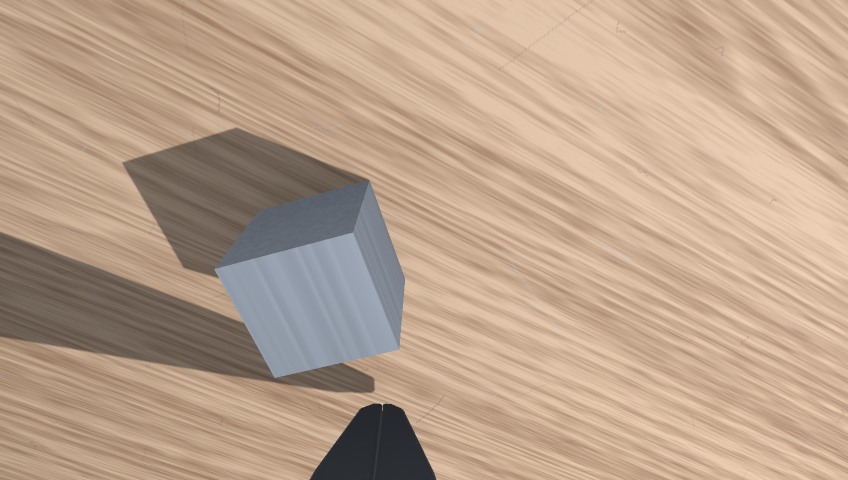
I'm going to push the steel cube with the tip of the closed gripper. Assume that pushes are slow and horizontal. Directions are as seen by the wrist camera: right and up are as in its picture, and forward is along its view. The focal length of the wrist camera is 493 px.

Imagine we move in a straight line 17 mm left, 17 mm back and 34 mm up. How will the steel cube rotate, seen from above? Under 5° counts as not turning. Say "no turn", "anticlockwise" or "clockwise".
clockwise

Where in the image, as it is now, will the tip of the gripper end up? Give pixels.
[290, 267]

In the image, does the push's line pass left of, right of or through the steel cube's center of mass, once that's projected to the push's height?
Left of it
